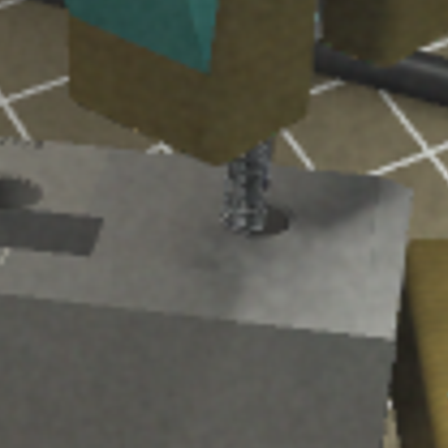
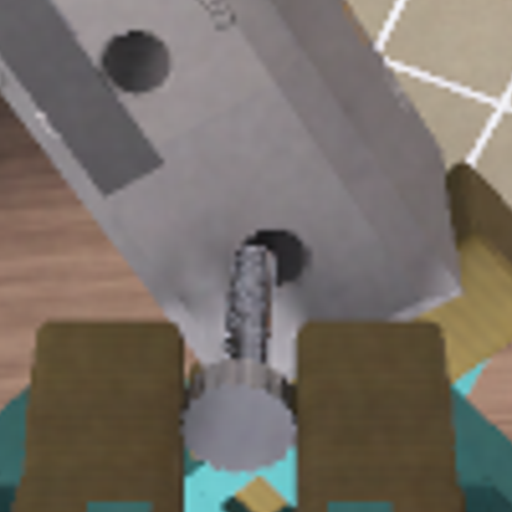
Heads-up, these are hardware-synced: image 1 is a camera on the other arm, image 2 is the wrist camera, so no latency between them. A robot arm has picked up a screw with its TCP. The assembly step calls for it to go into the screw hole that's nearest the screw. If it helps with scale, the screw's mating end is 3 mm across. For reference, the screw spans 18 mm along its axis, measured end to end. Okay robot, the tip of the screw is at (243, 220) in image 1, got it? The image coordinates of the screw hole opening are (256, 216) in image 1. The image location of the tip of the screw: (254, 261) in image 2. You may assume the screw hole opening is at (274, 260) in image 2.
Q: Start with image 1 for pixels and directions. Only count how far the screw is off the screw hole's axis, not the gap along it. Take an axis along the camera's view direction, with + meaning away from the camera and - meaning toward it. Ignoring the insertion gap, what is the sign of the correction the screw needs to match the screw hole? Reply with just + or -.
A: +

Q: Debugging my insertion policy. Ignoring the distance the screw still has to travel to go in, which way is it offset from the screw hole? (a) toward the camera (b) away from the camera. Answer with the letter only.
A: a

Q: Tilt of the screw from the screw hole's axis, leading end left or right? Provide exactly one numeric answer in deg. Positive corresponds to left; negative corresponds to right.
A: 2

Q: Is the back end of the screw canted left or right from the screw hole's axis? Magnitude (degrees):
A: Right, 2 deg

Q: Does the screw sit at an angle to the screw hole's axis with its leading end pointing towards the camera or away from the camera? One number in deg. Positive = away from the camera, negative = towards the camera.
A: 6

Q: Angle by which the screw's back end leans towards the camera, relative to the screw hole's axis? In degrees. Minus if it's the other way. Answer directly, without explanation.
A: 6
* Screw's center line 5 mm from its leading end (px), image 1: (249, 160)
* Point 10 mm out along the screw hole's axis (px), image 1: (264, 86)
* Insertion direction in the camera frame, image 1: [-0.01, 0.80, 0.60]
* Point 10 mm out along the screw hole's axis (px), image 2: (276, 340)
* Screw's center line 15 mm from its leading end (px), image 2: (241, 402)
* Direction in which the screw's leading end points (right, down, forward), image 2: [0.09, -0.63, 0.77]
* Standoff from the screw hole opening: 0 mm
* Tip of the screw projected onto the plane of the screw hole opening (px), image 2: (254, 259)
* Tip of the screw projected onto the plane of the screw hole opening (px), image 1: (243, 223)

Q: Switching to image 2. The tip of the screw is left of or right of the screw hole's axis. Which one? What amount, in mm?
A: Left, 1 mm

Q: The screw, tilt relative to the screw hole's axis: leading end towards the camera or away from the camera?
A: Towards

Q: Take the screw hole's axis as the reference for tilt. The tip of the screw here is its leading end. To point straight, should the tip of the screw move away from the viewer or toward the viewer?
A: away
